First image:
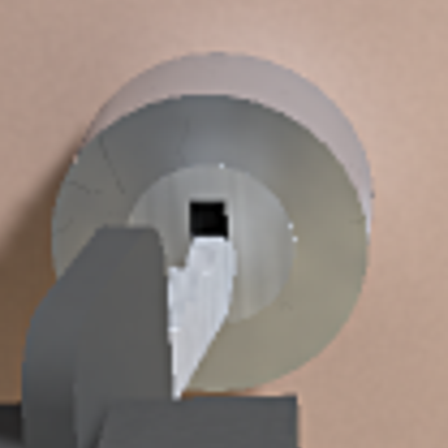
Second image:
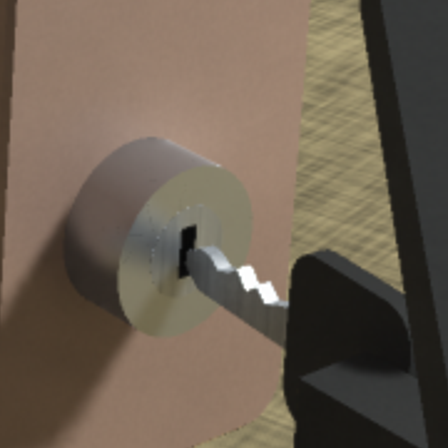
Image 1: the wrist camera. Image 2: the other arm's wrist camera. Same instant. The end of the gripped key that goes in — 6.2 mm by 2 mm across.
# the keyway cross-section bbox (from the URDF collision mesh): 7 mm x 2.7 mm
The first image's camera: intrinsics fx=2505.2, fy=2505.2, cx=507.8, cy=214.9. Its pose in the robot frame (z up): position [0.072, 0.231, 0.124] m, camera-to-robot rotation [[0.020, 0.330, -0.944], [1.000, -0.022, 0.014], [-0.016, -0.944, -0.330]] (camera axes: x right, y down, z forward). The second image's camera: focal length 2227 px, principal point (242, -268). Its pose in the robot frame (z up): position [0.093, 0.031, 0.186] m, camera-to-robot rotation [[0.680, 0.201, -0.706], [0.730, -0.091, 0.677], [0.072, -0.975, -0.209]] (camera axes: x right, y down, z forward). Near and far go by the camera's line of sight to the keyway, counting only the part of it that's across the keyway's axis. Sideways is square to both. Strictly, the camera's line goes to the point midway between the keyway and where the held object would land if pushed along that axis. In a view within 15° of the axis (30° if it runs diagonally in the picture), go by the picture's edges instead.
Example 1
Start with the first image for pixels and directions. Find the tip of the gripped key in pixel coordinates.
(220, 257)

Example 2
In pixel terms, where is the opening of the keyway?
(210, 245)

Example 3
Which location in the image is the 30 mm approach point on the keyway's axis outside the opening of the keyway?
(164, 413)

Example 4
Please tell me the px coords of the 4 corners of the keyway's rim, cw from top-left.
(188, 200), (226, 199), (231, 290), (194, 291)

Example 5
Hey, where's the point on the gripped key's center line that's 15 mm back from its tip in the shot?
(174, 332)

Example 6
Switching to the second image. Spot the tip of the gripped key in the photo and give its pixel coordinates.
(192, 256)

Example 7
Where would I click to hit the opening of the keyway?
(187, 251)

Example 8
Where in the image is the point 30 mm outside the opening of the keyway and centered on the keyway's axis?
(355, 344)

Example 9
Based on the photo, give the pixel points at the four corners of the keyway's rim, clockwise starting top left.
(180, 228), (196, 223), (193, 274), (177, 279)

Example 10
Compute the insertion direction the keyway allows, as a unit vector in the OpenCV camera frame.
[-0.68, -0.20, 0.71]

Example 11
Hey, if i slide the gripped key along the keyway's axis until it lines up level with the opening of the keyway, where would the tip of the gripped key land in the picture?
(191, 255)

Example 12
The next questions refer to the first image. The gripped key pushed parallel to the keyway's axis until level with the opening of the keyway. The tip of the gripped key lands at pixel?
(221, 255)

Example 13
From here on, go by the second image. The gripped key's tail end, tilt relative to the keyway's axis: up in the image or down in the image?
Down

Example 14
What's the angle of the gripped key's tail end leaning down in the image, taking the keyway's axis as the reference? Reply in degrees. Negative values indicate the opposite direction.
+3

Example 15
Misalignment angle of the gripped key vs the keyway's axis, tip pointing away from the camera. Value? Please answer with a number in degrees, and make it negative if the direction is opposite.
+6

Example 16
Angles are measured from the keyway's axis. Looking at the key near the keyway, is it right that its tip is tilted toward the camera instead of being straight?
No

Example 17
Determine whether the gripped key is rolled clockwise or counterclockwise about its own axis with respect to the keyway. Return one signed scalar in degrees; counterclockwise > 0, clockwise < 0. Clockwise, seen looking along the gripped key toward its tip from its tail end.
0

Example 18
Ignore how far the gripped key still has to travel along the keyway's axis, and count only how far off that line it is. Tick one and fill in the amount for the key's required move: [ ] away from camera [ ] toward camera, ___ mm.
Toward camera, 1.1 mm

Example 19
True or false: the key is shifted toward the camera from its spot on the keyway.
False

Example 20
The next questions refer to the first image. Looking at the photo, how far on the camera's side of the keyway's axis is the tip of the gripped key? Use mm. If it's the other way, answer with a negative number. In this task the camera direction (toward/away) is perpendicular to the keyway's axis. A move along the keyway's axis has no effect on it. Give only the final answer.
-0.5

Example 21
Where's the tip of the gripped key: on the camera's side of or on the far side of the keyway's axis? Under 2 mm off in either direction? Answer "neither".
neither
